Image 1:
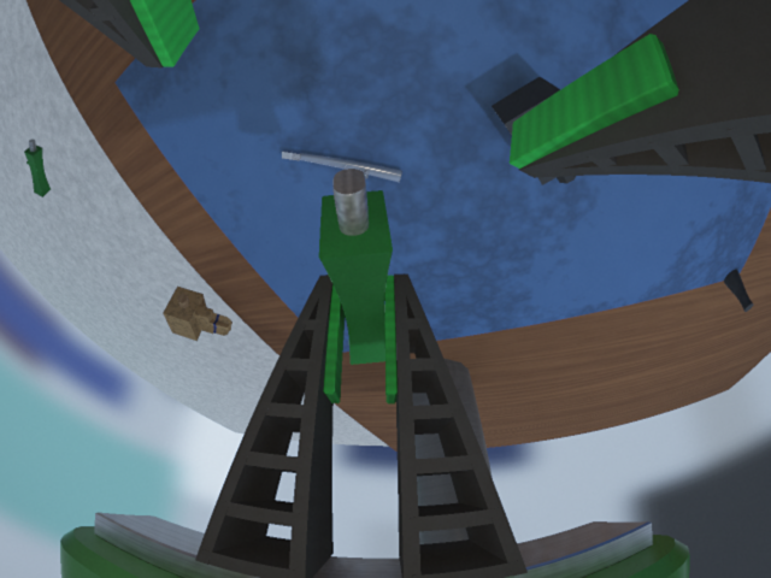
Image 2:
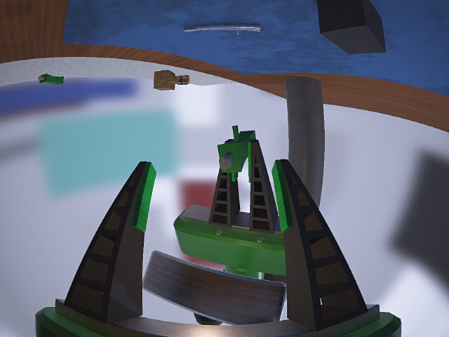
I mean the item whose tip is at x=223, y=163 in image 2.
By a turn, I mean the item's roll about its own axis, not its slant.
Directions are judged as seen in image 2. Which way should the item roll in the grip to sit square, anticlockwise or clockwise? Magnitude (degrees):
5° clockwise
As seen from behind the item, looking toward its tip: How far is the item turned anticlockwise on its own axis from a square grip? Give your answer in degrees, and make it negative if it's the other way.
-5
